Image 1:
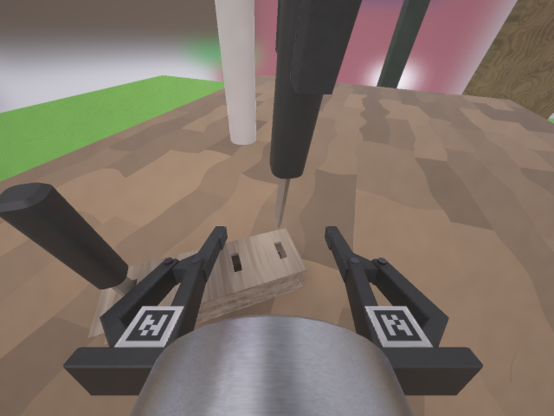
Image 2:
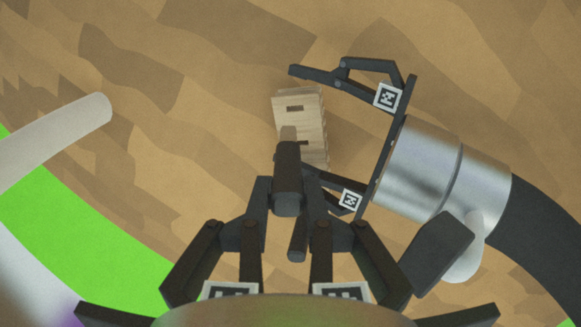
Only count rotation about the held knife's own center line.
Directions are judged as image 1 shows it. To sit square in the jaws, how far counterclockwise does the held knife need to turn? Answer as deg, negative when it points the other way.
0.0
